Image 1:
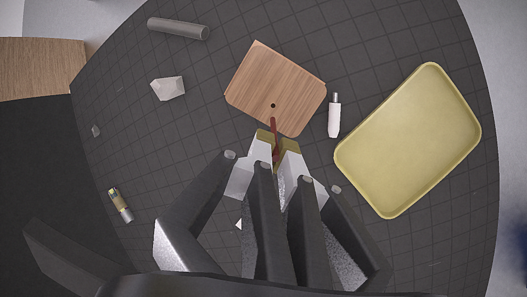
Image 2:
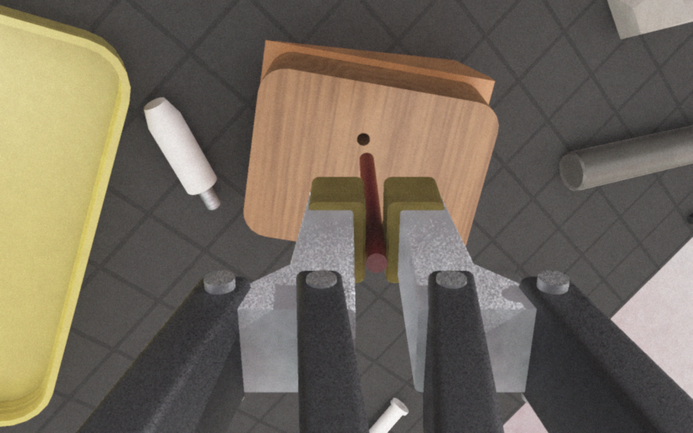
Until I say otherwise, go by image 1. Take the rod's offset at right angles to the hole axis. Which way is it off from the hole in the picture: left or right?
Left
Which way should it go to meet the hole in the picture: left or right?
Right
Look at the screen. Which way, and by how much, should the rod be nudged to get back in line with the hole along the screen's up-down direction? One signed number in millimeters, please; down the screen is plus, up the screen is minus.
-3 mm
